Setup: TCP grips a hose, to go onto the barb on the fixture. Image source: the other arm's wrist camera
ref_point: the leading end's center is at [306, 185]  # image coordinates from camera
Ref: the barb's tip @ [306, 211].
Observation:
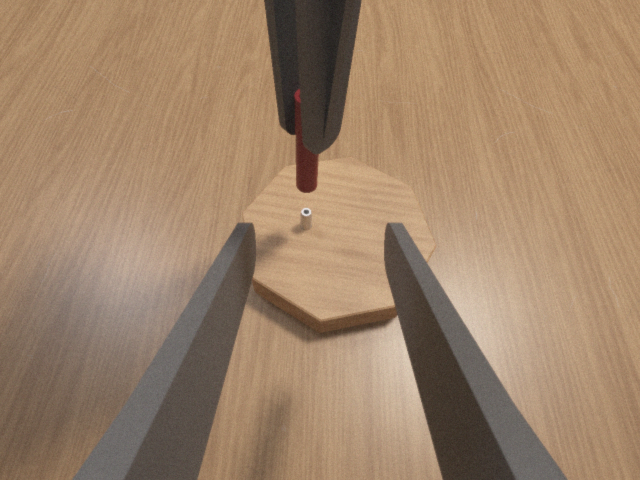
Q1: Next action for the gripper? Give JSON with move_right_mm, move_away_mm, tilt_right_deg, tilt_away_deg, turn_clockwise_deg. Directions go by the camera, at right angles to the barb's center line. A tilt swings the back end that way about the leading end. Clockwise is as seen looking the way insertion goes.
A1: {"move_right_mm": 0.0, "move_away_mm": 0.0, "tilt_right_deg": 0, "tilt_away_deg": 0, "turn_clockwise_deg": 0}
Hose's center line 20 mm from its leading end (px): [307, 155]
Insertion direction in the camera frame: [-0.04, 0.53, 0.85]
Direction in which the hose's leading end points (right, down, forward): [-0.04, 0.53, 0.85]
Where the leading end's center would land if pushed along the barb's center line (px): [306, 211]
